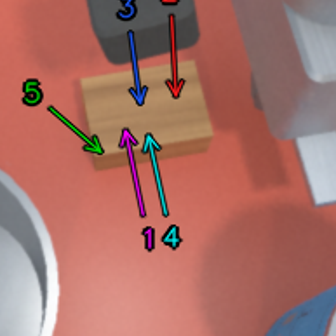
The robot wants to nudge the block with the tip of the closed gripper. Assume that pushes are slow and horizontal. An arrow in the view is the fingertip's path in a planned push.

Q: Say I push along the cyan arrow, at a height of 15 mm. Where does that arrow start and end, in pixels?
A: From (165, 214) to (148, 136)

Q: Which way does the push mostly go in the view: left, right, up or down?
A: up

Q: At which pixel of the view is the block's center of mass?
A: (144, 115)

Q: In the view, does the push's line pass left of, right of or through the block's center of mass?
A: Through it

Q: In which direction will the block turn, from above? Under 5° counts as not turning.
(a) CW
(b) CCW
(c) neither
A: c
